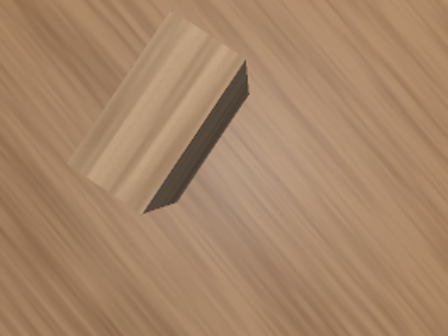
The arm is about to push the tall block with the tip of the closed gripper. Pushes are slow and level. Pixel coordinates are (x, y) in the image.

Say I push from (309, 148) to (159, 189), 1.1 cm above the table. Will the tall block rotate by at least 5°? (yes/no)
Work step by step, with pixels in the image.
In the image, it goes mostly left.
The center of mass is at (174, 122). Projected to the push's height, it's at (184, 129).
The push's line passes below the center of mass.
Pushing left, below the center of mass, turns it clockwise.
Answer: yes
